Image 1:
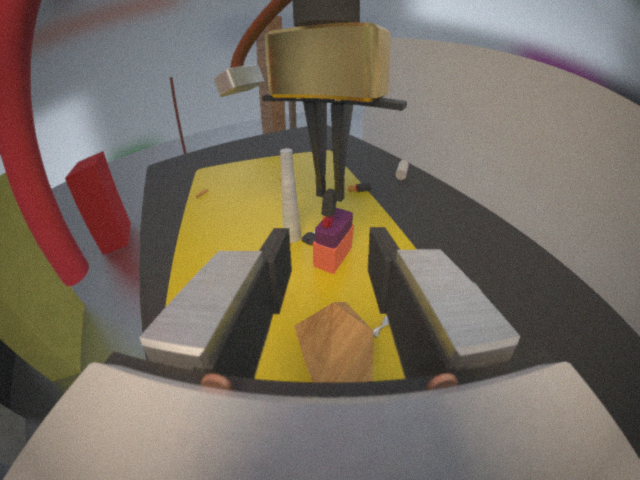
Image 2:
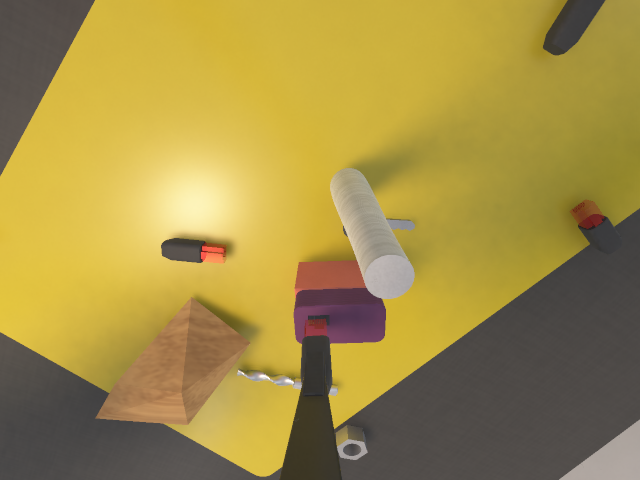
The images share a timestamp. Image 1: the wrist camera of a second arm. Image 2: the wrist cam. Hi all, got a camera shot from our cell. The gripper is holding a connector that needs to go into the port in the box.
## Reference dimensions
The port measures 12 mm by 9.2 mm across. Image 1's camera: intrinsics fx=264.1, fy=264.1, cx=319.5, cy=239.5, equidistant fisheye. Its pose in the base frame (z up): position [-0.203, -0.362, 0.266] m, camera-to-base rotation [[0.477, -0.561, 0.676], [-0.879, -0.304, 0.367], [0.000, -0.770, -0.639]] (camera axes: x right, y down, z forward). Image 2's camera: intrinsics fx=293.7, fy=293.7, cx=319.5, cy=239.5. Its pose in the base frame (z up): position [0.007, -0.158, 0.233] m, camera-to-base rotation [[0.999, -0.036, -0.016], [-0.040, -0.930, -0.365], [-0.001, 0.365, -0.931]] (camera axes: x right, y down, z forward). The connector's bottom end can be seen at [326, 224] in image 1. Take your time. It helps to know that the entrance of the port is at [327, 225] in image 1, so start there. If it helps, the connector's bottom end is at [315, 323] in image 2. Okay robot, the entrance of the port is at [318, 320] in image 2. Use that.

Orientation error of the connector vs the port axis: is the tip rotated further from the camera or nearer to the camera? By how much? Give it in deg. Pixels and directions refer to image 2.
4° nearer
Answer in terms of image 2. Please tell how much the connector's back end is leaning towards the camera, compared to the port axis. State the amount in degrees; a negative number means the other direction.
-4
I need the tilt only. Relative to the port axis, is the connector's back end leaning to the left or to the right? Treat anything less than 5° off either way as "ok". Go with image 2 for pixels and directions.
ok
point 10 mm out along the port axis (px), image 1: [327, 217]
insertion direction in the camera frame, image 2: [0.00, -0.37, 0.93]
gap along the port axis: 2 mm
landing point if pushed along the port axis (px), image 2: [315, 321]
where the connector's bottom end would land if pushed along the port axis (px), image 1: [326, 226]
